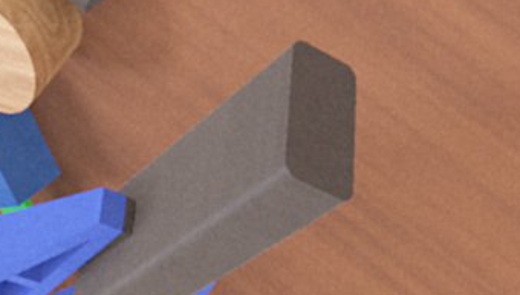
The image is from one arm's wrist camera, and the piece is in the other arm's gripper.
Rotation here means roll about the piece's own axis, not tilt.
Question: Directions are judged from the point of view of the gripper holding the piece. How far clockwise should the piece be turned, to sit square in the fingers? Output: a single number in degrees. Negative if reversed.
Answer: 4
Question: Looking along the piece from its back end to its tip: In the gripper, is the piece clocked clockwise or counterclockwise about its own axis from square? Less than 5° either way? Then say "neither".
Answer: neither
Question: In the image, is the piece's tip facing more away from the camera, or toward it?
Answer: Toward
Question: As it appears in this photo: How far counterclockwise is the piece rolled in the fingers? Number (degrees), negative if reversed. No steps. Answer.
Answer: -4
